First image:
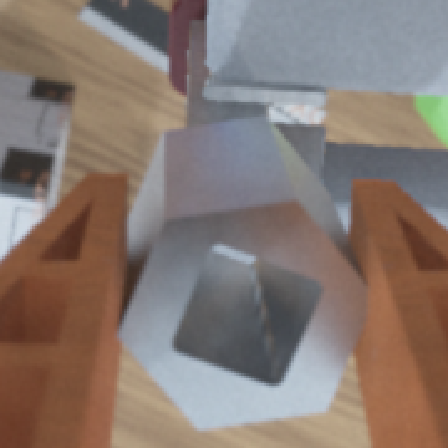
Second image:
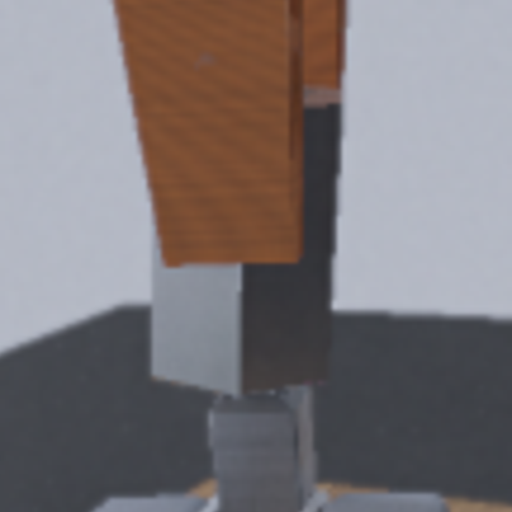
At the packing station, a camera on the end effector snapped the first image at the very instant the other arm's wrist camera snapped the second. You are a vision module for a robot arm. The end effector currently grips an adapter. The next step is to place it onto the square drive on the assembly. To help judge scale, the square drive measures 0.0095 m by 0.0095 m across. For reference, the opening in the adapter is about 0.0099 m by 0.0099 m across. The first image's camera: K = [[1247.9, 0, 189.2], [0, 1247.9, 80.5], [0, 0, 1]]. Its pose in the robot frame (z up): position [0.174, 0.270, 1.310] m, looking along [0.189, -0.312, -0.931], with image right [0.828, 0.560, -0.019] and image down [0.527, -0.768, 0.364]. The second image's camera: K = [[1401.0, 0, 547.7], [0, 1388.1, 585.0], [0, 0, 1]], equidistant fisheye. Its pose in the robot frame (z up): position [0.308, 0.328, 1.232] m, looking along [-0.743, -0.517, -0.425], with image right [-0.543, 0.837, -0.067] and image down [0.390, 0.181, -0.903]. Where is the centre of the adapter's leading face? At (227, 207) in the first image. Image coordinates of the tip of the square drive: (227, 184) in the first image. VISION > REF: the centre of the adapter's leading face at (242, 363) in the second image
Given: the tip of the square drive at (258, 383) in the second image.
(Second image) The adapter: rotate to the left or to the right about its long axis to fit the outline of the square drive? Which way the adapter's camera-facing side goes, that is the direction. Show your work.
Across its leading end, its midline runs from (165, 347) to (323, 380)
Matched to the square drive, that would run from (152, 357) to (334, 370)
So it's rolled about 20° to the left
Final answer: right
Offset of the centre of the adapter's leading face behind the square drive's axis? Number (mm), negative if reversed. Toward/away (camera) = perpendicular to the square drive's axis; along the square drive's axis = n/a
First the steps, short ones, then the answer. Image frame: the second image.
The second image: leading end at (242, 363), square drive at (258, 383)
The first image: leading end at (227, 207), square drive at (227, 184)
Let g be the gap along the axis, d the offset away from the second image's camera, and s the offset to the right in the second image
s ≈ -1.6 mm
In the second image it looks 2.3 mm out along the axis: 0.96 g + 0.29 d = 2.3
In the first image it looks -0.1 mm across the axis (right is positive): -0.99 d - 0.15 s = -0.1
Solving: g = 2.3 mm, d = 0.3 mm
Final answer: 0.3
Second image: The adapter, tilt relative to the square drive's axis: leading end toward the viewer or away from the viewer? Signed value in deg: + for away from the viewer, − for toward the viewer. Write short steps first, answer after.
If it were straight, the adapter would be seen about 74° from end-on
It's seen about 71° from end-on
Its rear end leans 74 - 71 = 3° toward the viewer, so its leading end points away from the viewer
Final answer: 3
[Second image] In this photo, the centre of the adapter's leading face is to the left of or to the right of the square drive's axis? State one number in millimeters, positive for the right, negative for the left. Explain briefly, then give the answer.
Leading end at (242, 363), square drive at (258, 383)
Gap along the axis ≈ 2.3 mm
Pushed straight on, it lands at (243, 383)
Its miss has a component of 14.8 px to the left
Scale that way ≈ 9.3 px/mm
Offset = 14.8 / 9.3 = 1.6 mm
Final answer: -1.6
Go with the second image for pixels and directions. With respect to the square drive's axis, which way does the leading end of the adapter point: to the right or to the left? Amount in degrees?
left, 6°
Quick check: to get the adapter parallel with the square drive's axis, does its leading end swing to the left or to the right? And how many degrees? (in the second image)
right, 6°
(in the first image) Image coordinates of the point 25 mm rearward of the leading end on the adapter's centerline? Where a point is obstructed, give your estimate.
(243, 297)
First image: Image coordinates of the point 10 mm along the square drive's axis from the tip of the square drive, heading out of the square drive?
(229, 224)
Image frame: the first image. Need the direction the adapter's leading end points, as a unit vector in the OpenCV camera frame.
[-0.02, -0.20, 0.98]
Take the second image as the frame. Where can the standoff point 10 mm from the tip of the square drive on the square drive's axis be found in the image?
(251, 293)
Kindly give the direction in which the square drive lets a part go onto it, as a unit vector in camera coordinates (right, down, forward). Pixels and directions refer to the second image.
[0.01, 0.90, 0.43]
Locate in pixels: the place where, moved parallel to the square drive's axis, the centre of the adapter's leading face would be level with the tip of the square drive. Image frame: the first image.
(227, 198)
